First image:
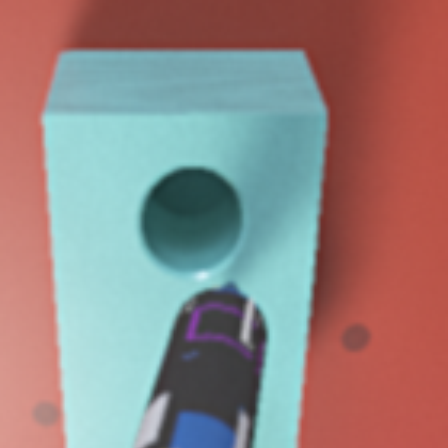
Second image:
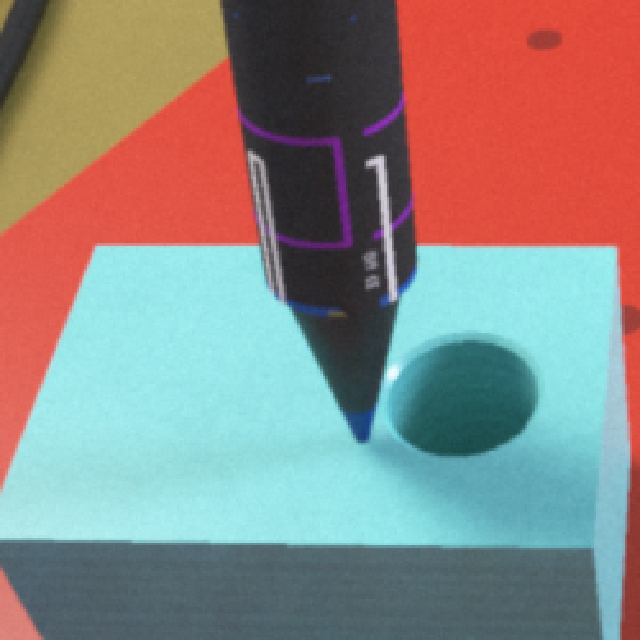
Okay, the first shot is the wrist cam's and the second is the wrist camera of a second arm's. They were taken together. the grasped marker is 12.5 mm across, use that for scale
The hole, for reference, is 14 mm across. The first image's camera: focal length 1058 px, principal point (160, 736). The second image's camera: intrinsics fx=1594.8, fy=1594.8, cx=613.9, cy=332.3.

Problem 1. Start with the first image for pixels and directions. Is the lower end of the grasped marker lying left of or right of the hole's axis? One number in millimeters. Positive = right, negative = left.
+4.6
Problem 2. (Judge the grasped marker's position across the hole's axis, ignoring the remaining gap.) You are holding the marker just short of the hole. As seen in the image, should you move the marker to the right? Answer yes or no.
No
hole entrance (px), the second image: (461, 392)
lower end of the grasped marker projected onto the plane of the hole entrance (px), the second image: (362, 440)
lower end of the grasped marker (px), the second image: (362, 438)
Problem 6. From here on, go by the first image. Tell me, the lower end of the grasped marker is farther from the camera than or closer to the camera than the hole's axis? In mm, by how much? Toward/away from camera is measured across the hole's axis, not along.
farther, 8.9 mm
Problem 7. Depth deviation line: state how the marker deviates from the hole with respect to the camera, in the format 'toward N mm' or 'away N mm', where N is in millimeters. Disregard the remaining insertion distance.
away 8.9 mm
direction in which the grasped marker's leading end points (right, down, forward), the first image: [0.13, -0.66, 0.74]
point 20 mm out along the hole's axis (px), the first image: (195, 281)
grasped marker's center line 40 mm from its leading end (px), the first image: (204, 405)
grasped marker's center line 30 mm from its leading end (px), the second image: (328, 159)
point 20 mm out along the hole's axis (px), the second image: (433, 235)
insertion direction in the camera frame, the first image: [0.00, -0.70, 0.71]
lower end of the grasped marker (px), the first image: (231, 285)
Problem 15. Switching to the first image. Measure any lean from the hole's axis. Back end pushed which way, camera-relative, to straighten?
Away from the camera.
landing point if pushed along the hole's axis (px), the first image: (231, 284)
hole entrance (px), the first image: (192, 223)
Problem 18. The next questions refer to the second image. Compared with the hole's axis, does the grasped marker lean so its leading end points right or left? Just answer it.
left
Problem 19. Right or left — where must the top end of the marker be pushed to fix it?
It must be pushed to the left.
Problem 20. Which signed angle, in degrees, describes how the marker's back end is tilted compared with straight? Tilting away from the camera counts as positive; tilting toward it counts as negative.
+6°
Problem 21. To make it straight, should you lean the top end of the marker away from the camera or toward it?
toward
